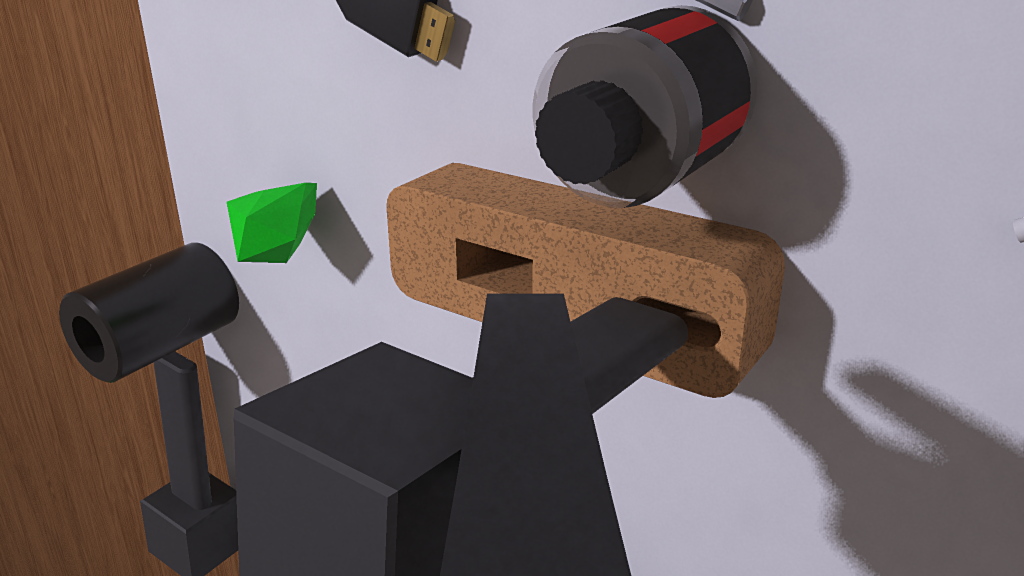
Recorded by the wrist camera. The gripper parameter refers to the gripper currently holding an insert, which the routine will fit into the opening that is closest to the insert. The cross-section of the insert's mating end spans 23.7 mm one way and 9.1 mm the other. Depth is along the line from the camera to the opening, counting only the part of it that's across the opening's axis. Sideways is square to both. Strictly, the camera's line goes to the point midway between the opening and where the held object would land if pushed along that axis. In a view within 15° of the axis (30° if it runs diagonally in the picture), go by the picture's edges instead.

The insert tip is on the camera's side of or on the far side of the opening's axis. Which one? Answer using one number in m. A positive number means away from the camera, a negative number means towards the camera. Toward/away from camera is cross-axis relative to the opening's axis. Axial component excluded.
0.0052
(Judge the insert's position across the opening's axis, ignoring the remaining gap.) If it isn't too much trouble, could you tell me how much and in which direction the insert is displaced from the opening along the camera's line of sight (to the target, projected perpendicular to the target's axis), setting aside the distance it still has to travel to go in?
5.2 mm away from the camera
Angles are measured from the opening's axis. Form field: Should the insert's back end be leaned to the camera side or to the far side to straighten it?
The back end should be leaned 6° to the far side.
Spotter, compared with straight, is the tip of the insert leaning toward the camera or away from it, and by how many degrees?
Away from the camera, 6°
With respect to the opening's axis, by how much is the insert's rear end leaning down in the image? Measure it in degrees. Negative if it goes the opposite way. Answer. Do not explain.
-4
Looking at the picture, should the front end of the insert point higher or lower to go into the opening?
higher
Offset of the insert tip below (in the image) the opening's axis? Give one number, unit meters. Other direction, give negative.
-0.0051
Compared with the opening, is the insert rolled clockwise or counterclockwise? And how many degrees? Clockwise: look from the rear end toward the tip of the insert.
1° clockwise
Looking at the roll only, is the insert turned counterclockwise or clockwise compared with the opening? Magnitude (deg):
1° clockwise
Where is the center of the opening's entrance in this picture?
(674, 323)
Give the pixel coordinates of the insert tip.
(646, 321)
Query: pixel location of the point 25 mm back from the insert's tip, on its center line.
(599, 352)
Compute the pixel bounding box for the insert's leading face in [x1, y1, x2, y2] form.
[610, 300, 685, 341]
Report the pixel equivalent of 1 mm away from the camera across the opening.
3.3
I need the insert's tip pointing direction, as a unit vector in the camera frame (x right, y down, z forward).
[0.56, -0.26, 0.79]
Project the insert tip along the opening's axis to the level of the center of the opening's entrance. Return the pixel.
(647, 320)
